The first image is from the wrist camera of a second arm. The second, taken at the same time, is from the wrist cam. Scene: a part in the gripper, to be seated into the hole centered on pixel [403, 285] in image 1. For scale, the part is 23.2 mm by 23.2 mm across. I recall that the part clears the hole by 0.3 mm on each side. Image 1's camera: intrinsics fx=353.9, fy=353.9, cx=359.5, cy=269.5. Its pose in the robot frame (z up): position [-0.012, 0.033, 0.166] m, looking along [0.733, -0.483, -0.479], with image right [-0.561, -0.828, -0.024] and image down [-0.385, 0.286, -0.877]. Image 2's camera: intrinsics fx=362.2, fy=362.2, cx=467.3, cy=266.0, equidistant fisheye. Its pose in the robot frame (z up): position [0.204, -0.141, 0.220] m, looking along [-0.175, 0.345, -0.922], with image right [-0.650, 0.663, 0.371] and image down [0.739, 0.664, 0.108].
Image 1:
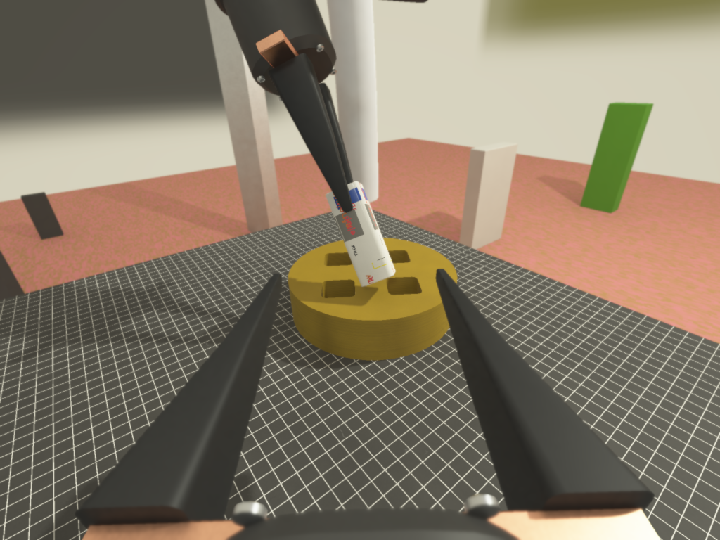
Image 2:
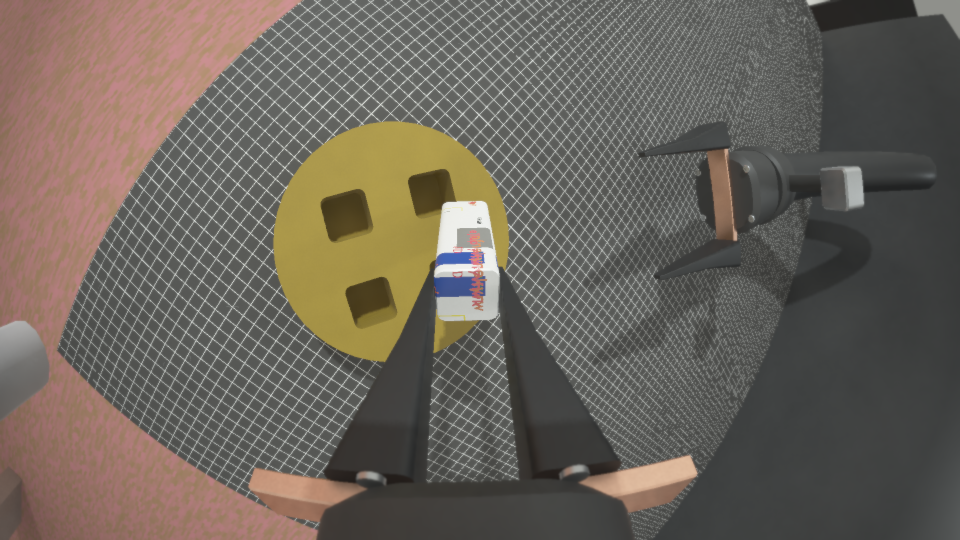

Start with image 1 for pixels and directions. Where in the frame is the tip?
x=379, y=279
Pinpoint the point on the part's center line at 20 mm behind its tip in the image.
x=368, y=251
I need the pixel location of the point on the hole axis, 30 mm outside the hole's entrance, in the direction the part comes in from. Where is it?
x=404, y=247
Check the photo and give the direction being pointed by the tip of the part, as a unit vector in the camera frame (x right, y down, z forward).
[0.37, 0.93, 0.05]
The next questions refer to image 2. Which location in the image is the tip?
x=465, y=222
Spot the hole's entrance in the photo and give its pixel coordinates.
x=432, y=193
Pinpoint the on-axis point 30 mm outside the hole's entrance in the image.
x=451, y=188
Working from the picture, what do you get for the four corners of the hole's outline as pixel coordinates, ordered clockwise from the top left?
x=406, y=176, x=448, y=167, x=458, y=209, x=417, y=220
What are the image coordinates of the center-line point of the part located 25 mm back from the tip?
x=465, y=244
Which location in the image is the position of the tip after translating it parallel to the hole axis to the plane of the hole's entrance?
x=457, y=222
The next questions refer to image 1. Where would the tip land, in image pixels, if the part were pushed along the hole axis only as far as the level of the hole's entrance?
x=379, y=293
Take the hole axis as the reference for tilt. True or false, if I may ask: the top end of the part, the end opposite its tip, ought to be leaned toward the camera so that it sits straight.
True
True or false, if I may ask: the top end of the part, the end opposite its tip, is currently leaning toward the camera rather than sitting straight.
False
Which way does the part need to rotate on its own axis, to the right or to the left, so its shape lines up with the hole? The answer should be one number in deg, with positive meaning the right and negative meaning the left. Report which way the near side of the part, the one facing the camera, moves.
+7.8
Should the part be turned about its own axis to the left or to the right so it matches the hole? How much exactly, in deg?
7.8 degrees right
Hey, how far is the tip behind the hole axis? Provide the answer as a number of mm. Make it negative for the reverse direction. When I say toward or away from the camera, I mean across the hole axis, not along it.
-12.2
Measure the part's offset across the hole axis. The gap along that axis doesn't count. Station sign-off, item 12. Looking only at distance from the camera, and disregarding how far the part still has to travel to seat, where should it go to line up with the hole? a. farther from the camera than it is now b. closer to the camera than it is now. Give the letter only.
a
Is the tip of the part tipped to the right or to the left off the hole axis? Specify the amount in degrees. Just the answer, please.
22.4 degrees right
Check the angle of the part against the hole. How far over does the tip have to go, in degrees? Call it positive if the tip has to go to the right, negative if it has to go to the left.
-22.4°
